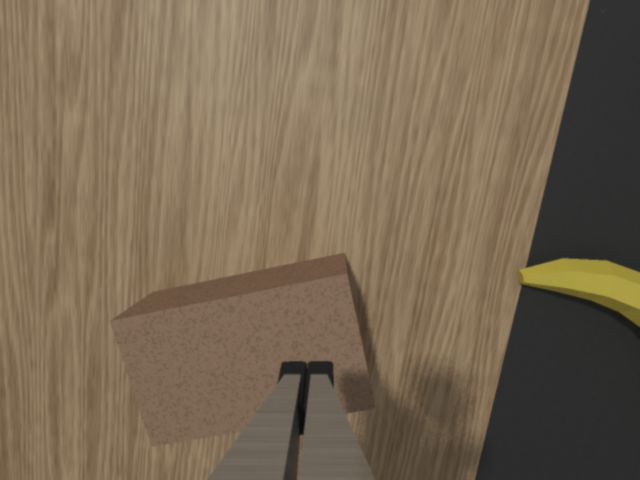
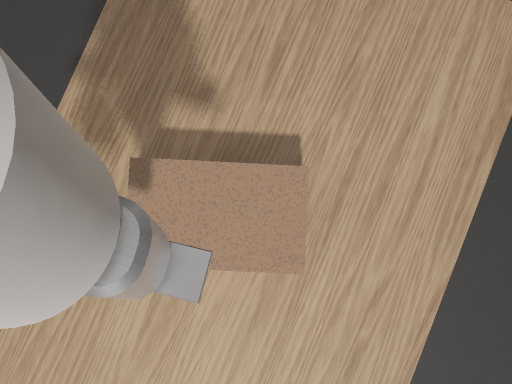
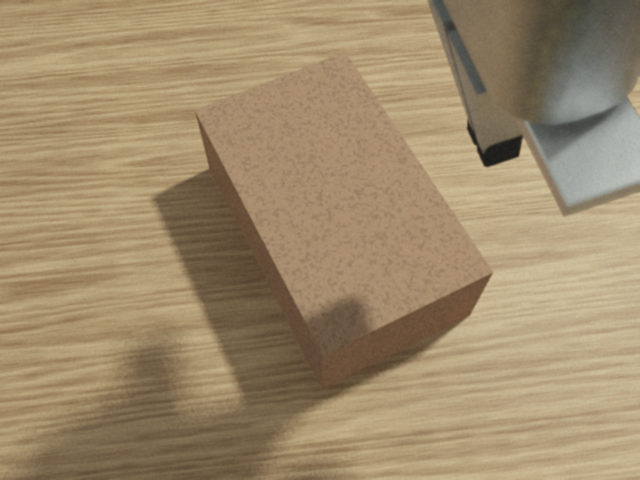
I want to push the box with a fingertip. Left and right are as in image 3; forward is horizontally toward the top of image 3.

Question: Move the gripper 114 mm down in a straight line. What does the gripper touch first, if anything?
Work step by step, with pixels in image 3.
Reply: Path of the gripper's tip: [492, 142] to [439, 280]
Height above the table: 129 mm to 15 mm
After 78 mm, a finger hits the box at [433, 236].
Answer: The box
